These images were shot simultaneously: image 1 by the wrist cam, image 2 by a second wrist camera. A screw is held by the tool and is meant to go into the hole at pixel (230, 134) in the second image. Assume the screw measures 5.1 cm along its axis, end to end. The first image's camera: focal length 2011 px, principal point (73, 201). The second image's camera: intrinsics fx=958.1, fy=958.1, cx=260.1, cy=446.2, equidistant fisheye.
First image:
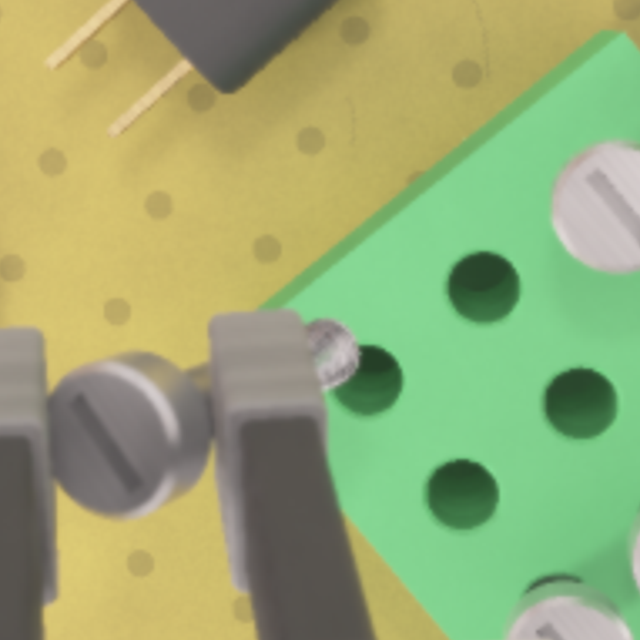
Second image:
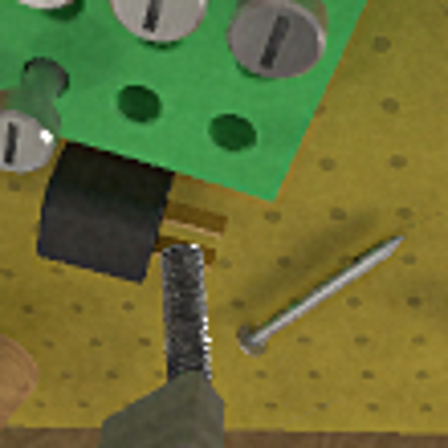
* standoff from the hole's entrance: 25.8 mm
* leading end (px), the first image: (329, 350)
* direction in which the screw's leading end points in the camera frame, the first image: [0.52, -0.11, 0.85]
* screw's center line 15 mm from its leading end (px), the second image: (186, 328)
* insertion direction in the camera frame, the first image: [0.17, -0.09, 0.98]
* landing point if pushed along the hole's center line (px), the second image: (208, 160)
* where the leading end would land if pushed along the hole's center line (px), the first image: (338, 317)
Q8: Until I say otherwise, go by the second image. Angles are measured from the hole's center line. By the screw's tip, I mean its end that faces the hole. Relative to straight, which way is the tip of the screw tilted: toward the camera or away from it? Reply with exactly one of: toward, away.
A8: toward
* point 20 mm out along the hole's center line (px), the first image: (362, 411)
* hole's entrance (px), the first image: (367, 380)
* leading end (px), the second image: (181, 252)
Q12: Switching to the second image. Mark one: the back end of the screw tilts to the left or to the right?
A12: right
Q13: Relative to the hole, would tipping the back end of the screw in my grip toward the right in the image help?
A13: No
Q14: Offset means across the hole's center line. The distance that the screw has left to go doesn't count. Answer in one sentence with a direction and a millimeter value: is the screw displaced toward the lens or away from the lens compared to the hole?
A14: It is displaced 8.4 mm away from the lens.
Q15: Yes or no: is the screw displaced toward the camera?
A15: No
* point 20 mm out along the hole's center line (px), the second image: (211, 203)
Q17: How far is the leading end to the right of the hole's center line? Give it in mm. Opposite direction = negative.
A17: -2.8
